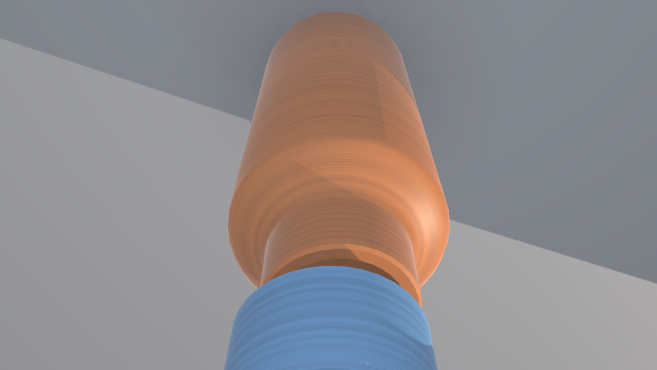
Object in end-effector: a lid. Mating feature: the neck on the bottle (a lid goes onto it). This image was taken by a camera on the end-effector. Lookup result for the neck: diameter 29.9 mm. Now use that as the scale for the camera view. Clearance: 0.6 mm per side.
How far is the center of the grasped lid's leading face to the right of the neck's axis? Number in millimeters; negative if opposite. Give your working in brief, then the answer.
Leading end at [330, 342], neck at [339, 312]
Gap along the axis ≈ 6.4 mm
Pushed straight on, it lands at [330, 316]
Its miss has a component of 9.2 px to the left
Scale that way ≈ 5.52 px/mm
Offset = 9.2 / 5.52 = 1.7 mm
=> -1.7
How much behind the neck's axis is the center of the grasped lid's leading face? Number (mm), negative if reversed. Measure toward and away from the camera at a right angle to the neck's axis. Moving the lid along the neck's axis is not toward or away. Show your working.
Leading end at [330, 342], neck at [339, 312]
Gap along the axis ≈ 6.4 mm
Pushed straight on, it lands at [330, 316]
Its miss has a component of 3.9 px away from the viewer
Scale that way ≈ 4.11 px/mm
Offset = 3.9 / 4.11 = 0.9 mm
=> 0.9
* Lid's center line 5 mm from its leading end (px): [330, 364]
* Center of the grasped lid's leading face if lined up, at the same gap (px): [340, 338]
